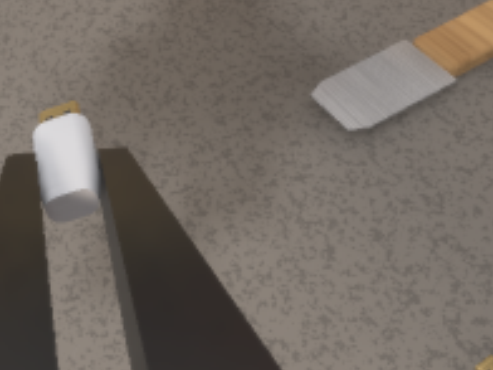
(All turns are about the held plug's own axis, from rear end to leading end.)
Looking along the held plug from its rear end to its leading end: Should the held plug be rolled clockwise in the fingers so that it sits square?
yes
